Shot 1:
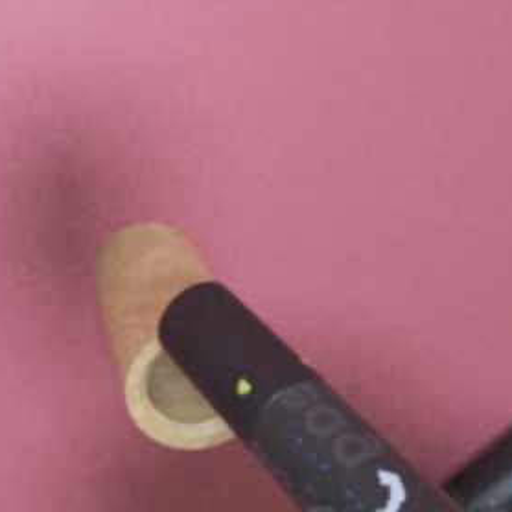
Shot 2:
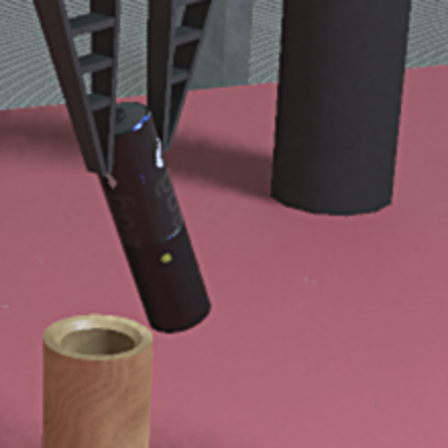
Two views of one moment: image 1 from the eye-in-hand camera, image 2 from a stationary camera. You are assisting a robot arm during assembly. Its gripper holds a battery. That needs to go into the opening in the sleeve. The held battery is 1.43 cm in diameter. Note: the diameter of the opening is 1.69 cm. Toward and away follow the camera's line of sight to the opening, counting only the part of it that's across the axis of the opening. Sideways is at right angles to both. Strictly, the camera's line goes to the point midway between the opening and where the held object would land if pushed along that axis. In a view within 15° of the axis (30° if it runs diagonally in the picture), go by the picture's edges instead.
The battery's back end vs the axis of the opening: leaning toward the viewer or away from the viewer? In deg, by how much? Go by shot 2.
Toward, 12°

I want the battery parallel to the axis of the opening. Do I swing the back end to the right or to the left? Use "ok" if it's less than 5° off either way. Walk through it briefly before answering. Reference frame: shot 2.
Tip at (180, 314)
30 mm back along its center line: (142, 201)
If it were straight, that would be at (186, 183)
The difference has a component of 43.6 px to the left
At about 4.77 px/mm, that's 43.6 / 4.77 = 9.1 mm
Its back end leans asin(9.1 / 30) = 18° that way, so its tip points to the right
Final answer: Right

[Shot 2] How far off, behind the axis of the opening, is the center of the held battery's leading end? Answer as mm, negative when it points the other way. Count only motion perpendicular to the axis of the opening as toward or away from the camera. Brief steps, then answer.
Shot 2: tip at (180, 314), opening at (97, 337)
Shot 1: tip at (194, 318), opening at (195, 388)
Let g be the gap along the axis, d the offset away from shot 2's camera, and s the offset to the right in shot 2
s ≈ 18.1 mm
In shot 2 it looks 5.3 mm out along the axis: 0.91 g + 0.41 d - 0.01 s = 5.3
In shot 1 it looks 4.3 mm across the axis (right is positive): -0.97 d - 0.23 s = 4.3
Solving: g = 10.0 mm, d = -8.7 mm
Final answer: -8.7
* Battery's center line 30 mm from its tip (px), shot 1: (329, 460)
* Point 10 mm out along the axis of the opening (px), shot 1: (211, 425)
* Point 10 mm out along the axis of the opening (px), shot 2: (98, 296)
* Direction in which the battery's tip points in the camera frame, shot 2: [0.29, 0.76, 0.59]
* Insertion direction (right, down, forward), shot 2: [-0.02, 0.89, 0.45]
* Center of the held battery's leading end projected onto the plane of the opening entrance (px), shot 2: (178, 355)
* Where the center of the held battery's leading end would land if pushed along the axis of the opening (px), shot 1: (179, 287)

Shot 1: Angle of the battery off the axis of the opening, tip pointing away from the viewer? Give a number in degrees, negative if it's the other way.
-15

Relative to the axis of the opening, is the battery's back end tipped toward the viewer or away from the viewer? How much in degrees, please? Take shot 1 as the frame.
Away, 15°
